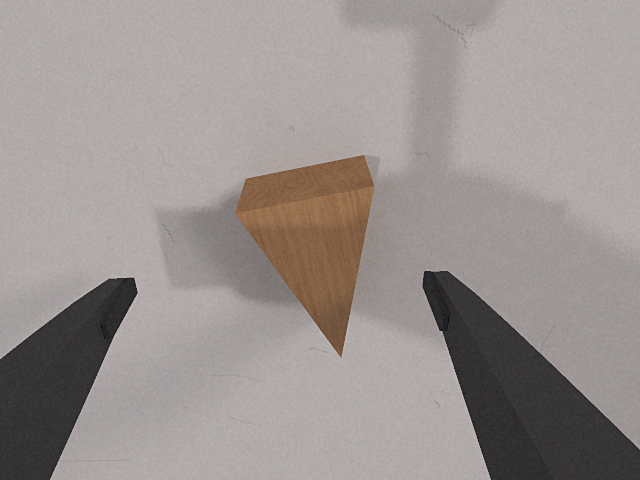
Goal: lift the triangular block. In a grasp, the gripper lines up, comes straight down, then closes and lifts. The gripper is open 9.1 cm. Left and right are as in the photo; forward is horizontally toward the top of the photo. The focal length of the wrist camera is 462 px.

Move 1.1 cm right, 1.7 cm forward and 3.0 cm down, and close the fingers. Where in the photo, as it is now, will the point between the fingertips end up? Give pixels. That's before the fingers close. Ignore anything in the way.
(313, 194)

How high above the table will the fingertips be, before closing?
0.2 cm

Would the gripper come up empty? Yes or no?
No
